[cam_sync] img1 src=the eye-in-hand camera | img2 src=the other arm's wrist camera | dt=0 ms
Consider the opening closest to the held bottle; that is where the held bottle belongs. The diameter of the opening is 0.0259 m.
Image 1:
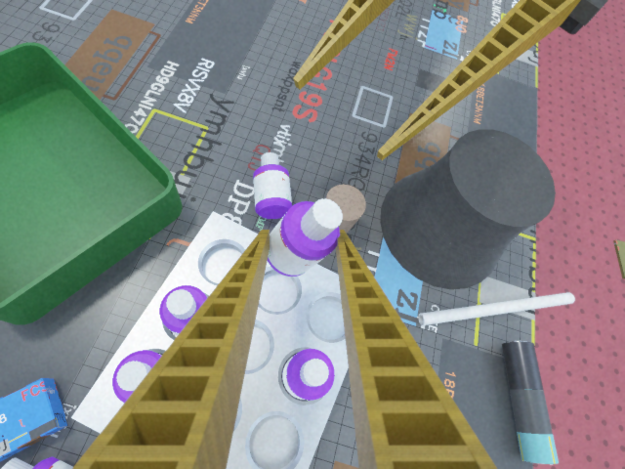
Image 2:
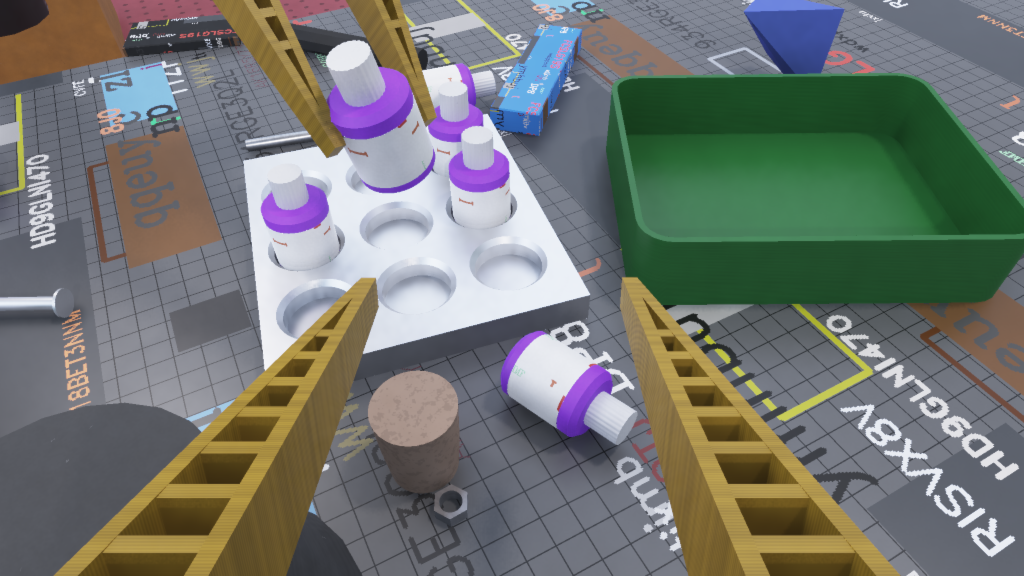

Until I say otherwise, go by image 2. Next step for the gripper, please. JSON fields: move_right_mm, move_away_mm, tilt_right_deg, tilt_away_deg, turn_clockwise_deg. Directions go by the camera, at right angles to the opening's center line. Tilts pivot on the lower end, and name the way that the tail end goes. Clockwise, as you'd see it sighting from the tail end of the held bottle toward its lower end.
{"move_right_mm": -0.8, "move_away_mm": 2.9, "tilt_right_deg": 11, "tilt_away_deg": 8, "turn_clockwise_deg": 0}
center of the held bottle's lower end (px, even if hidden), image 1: (288, 252)
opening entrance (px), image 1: (277, 289)
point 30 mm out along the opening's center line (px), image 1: (281, 274)
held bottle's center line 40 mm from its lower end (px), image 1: (324, 216)
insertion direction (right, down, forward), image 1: [-0.16, 0.39, 0.90]
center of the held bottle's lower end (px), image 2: (399, 168)
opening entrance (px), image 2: (416, 284)
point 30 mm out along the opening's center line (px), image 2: (406, 223)
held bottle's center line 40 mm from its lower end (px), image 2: (351, 63)
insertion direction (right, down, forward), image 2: [0.01, 0.69, 0.72]
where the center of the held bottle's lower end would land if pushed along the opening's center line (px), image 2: (419, 289)
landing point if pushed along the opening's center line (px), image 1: (278, 284)
